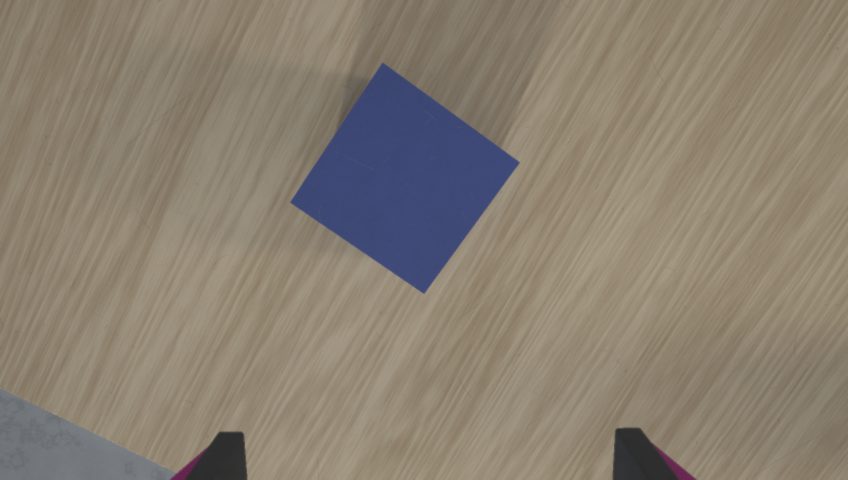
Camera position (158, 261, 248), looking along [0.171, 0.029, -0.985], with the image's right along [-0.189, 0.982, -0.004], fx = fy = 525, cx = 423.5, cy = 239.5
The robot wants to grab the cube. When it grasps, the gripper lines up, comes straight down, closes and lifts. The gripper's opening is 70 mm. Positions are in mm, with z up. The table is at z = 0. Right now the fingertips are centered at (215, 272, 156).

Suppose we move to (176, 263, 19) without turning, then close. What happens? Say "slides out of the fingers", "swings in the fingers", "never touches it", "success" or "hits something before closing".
hits something before closing

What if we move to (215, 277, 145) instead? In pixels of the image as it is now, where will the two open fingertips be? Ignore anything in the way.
(287, 432) and (616, 429)

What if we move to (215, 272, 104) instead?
(306, 354) and (550, 352)
